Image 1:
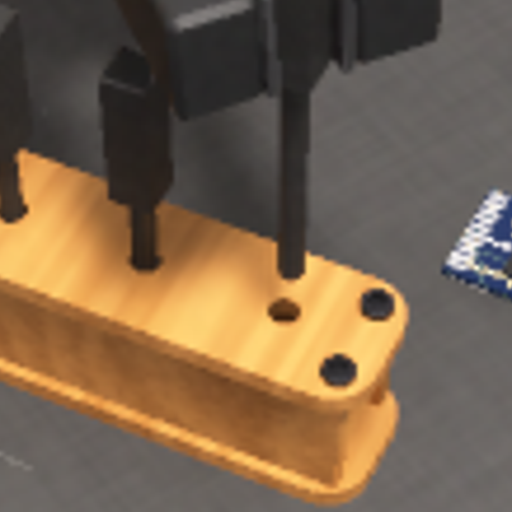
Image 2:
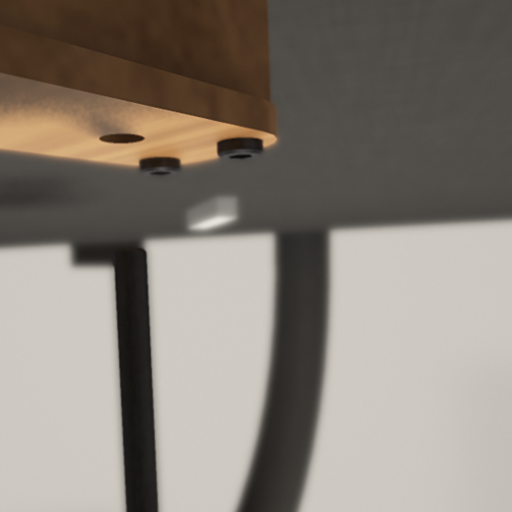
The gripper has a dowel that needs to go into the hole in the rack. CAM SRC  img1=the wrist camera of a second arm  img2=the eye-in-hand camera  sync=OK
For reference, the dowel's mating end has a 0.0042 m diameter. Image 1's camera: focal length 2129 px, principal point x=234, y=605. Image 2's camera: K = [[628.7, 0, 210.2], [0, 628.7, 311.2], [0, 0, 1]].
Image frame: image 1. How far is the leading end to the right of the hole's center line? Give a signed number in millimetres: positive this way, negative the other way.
+1.0
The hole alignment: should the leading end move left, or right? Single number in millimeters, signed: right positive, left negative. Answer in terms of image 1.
-1.0
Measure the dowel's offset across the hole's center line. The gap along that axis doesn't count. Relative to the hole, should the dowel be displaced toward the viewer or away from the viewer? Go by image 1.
Away from the viewer
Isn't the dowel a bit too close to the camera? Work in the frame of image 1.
Yes
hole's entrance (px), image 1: x=284, y=311
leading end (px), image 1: x=291, y=271
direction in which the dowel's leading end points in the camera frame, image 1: [0.01, 0.51, 0.86]
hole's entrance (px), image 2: x=122, y=138
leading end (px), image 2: x=130, y=249
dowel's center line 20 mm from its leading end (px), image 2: x=137, y=410
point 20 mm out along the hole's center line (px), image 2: x=130, y=308
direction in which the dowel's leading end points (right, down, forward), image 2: [-0.04, -1.00, -0.06]
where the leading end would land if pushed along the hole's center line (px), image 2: x=125, y=143
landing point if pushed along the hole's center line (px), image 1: x=290, y=323
